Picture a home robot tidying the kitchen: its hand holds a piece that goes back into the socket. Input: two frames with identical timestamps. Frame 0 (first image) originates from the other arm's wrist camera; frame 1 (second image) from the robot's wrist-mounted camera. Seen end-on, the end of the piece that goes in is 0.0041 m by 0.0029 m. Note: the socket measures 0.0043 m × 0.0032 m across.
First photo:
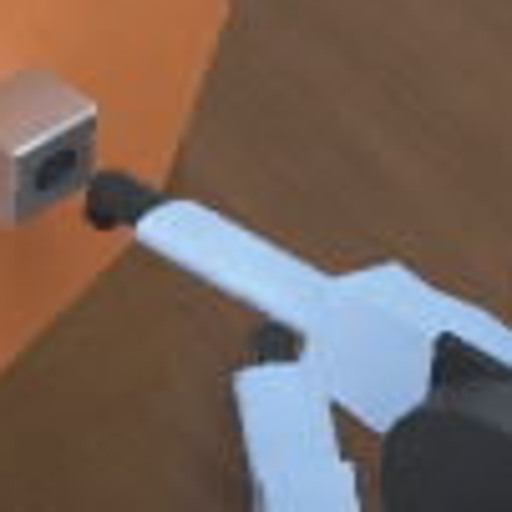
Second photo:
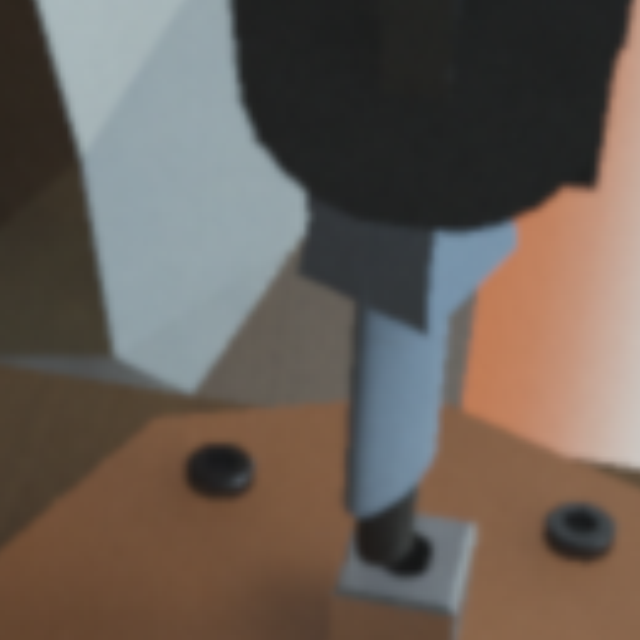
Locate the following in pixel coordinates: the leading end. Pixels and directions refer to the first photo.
(102, 185)
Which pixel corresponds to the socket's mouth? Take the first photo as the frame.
(55, 169)
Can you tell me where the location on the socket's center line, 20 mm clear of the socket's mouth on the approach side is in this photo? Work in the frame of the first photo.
(251, 304)
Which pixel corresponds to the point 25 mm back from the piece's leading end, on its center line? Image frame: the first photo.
(376, 340)
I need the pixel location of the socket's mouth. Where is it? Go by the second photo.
(406, 554)
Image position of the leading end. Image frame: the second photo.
(383, 545)
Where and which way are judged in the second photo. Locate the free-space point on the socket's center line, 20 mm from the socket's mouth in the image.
(436, 286)
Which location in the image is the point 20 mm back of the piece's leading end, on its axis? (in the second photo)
(404, 292)
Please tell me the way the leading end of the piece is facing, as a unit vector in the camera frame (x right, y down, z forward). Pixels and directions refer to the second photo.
[0.03, 0.65, 0.76]
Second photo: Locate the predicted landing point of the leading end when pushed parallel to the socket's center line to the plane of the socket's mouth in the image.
(380, 576)
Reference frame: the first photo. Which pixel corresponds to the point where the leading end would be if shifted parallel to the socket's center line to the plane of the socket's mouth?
(78, 168)
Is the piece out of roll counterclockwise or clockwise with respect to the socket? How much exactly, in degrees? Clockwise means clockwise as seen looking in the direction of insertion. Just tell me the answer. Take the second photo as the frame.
clockwise, 24°
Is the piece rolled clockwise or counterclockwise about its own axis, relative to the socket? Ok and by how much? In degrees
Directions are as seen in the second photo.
clockwise, 24°
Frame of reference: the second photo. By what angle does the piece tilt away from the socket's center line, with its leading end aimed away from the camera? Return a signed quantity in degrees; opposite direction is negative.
6
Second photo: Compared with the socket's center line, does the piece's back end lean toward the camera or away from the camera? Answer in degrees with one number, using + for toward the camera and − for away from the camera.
6
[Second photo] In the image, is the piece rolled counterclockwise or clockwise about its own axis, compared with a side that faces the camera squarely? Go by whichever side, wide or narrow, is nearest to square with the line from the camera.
clockwise
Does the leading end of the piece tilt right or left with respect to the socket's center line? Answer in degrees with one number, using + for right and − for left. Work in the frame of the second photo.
1
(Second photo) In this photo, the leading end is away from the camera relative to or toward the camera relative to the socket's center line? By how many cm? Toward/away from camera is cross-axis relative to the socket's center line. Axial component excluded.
toward, 0.22 cm
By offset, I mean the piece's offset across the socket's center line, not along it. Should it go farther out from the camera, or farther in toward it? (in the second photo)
Farther out from the camera, 2.2 mm.
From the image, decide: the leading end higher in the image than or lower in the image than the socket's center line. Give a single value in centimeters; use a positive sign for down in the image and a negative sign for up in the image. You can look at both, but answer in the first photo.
-0.10
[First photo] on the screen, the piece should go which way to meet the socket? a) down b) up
a
